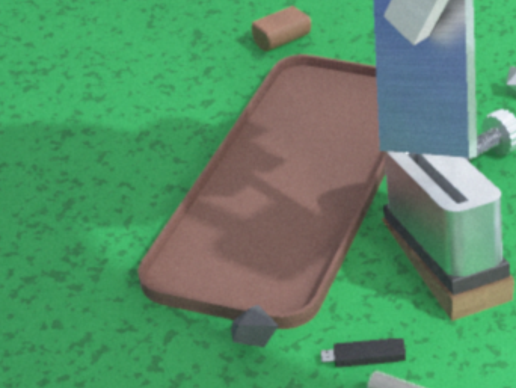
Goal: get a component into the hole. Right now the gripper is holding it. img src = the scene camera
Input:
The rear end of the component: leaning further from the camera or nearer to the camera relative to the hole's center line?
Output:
further

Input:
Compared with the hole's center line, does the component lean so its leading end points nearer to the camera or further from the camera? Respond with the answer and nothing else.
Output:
nearer

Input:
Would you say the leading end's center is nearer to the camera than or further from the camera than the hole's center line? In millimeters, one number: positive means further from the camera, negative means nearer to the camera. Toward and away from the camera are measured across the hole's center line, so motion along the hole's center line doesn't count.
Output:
3.0

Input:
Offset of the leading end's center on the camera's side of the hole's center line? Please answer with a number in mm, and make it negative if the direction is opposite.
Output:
-3.0

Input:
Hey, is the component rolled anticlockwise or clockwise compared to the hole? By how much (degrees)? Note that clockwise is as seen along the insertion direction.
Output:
25° anticlockwise

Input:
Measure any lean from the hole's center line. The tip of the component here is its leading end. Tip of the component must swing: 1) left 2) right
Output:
2

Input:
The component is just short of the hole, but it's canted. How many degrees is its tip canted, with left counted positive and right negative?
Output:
+2°
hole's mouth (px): (436, 176)
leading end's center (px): (426, 153)
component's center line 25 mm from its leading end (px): (425, 109)
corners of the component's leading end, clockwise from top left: (379, 150), (387, 149), (477, 156), (469, 158)
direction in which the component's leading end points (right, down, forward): [0.03, 0.97, 0.22]
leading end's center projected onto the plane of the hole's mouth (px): (428, 174)
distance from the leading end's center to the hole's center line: 5.4 mm
